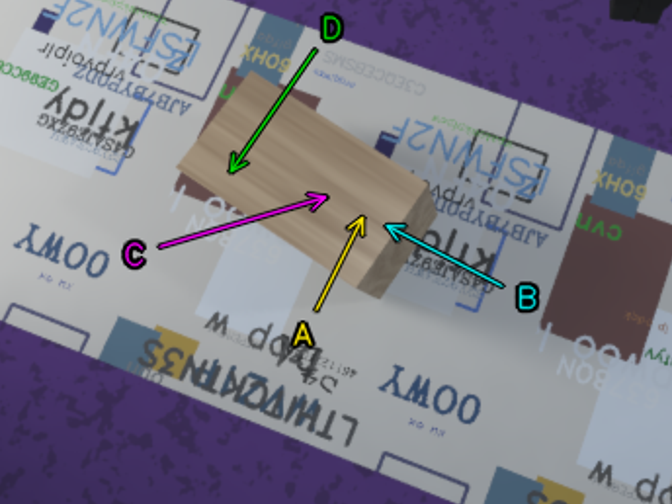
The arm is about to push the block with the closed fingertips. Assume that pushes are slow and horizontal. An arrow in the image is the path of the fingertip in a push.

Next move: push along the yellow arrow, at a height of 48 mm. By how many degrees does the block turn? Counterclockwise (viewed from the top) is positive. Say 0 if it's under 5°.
31
